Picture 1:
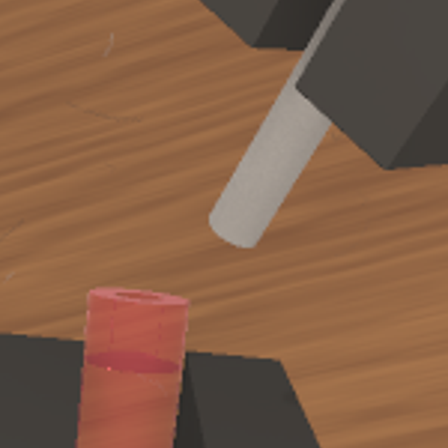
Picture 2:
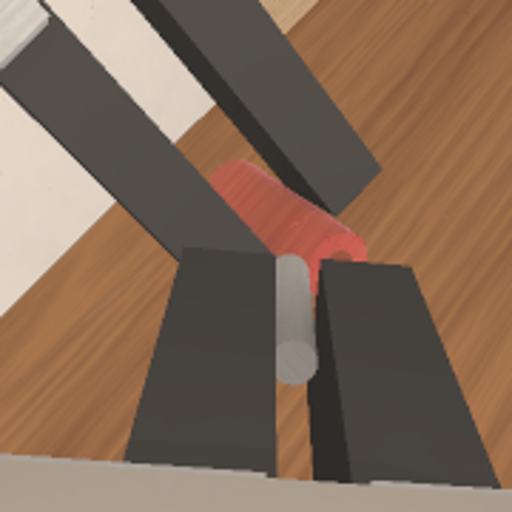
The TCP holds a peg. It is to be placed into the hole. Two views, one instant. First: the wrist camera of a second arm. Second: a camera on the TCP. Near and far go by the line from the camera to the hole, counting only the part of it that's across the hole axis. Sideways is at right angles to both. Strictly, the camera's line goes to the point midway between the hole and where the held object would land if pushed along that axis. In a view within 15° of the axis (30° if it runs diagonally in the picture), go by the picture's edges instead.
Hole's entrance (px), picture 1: [139, 296]
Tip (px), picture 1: [232, 229]
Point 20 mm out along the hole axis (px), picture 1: [156, 133]
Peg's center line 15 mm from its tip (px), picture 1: [303, 113]
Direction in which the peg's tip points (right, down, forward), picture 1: [-0.42, 0.67, 0.62]
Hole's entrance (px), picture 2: [337, 266]
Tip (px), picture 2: [289, 272]
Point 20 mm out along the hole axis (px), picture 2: [409, 319]
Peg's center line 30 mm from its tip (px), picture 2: [292, 350]
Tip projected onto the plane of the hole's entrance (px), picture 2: [254, 245]
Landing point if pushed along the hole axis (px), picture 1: [221, 323]
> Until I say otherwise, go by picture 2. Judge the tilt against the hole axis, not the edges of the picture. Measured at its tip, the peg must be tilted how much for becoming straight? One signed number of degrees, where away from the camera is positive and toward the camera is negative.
-31°
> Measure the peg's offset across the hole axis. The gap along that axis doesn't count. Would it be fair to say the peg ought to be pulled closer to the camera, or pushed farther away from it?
pushed
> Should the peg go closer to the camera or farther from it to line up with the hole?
Farther
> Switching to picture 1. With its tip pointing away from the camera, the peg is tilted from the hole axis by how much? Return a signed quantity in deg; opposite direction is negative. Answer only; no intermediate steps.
27
